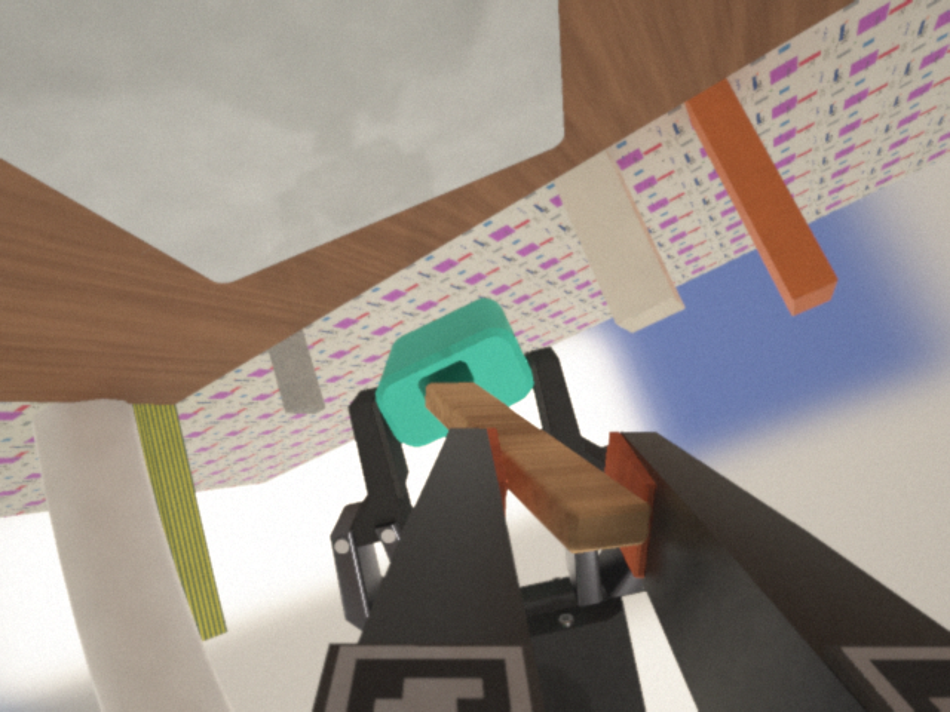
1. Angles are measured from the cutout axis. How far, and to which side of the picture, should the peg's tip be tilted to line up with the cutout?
18° to the right
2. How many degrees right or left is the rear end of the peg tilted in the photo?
18° right.
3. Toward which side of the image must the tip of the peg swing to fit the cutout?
Right
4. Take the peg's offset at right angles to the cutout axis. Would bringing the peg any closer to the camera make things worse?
Yes
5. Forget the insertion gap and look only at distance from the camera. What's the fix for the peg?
Move it away from the camera.
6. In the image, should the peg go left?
Yes
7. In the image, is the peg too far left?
No
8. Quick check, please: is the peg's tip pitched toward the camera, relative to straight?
No
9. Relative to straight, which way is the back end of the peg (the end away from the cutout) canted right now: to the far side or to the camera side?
Camera side
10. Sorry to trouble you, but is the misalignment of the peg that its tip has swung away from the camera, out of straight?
Yes
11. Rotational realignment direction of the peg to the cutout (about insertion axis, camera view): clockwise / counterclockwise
counterclockwise
